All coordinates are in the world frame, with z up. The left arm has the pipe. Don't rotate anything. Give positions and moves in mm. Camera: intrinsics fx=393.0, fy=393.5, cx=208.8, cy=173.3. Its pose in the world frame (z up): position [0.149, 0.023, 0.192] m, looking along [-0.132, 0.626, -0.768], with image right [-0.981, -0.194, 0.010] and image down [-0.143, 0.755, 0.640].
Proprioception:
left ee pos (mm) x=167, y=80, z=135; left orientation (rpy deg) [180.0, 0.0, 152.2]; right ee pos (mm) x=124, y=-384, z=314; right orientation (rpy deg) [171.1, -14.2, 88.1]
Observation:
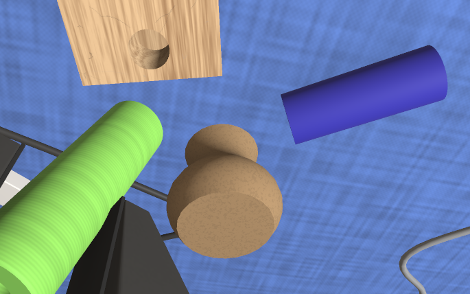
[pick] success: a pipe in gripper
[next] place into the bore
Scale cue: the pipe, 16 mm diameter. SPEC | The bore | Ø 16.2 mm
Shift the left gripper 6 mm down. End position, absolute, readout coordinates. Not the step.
x=167, y=80, z=129
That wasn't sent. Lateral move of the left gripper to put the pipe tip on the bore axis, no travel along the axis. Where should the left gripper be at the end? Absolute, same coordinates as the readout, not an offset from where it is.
x=169, y=83, z=135
